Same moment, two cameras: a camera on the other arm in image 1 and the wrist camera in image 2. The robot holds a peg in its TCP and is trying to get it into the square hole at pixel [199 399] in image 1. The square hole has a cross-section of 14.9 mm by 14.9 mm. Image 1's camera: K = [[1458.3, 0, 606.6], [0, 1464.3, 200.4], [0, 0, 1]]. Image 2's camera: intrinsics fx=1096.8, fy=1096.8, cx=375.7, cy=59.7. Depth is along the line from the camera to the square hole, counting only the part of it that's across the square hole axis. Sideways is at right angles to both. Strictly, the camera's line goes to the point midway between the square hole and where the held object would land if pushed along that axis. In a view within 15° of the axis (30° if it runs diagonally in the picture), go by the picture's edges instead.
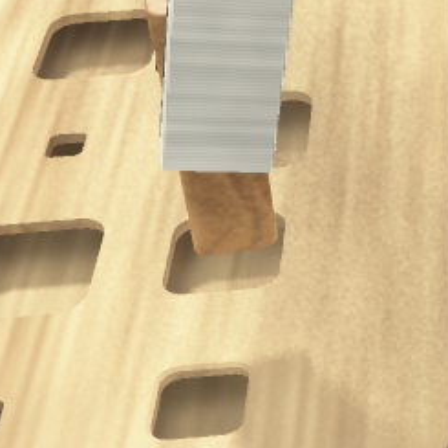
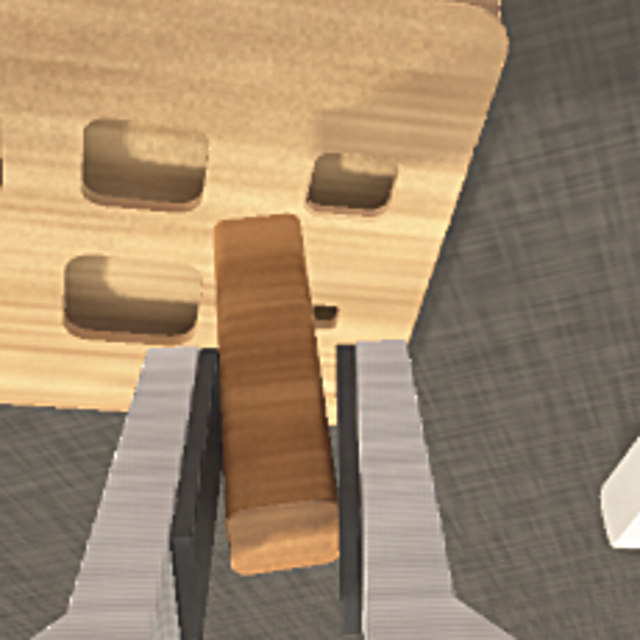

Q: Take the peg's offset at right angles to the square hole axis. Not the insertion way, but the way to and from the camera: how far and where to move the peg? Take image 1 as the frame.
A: 14 mm closer to the camera
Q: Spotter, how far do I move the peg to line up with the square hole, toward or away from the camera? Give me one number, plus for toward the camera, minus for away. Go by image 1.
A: +14 mm
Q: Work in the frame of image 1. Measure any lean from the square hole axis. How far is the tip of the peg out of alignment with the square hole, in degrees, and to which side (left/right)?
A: 3 degrees, left
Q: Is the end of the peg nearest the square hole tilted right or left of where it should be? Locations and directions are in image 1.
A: left
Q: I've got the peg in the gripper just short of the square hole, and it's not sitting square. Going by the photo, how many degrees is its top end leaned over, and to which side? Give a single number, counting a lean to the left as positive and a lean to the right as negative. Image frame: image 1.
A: -3°
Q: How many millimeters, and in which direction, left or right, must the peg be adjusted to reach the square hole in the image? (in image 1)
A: 13 mm, left
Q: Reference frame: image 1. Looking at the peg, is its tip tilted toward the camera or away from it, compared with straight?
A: away
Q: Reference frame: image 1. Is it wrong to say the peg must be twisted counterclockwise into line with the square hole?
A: Yes
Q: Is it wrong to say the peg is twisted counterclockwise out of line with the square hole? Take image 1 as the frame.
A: No
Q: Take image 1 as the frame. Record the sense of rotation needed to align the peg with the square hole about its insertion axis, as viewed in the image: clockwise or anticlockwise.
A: clockwise
